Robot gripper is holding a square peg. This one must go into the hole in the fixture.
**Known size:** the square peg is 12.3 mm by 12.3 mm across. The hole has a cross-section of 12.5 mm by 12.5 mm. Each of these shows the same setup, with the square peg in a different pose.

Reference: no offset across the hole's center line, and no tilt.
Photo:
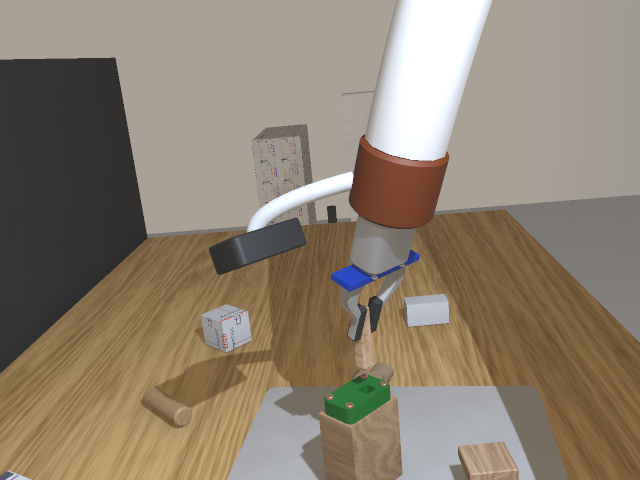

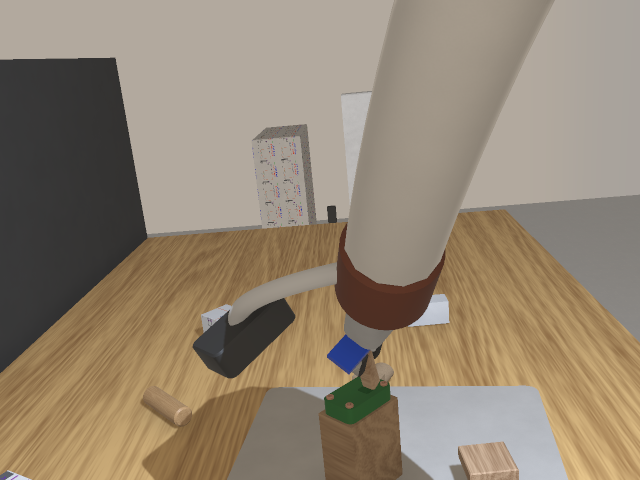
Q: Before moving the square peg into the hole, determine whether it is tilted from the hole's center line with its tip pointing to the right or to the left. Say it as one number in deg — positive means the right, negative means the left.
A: 7
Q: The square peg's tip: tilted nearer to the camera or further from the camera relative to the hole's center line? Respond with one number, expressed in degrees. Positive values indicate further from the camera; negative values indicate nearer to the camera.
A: 26
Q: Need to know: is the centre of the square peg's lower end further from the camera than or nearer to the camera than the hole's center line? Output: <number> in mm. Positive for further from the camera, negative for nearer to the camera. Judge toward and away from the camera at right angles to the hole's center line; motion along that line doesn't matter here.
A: -4.9
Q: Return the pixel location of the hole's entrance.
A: (366, 389)

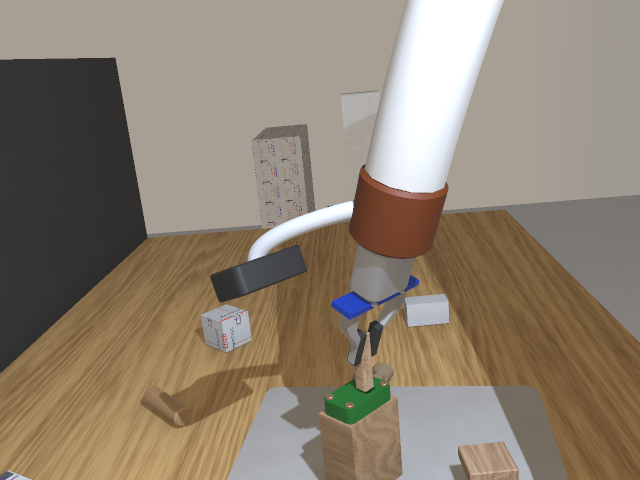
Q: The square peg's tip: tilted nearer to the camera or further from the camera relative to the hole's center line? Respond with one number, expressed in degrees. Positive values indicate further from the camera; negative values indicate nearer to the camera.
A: 5
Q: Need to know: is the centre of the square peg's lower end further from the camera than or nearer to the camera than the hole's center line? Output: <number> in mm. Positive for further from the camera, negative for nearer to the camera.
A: 1.2
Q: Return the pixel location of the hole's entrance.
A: (366, 389)
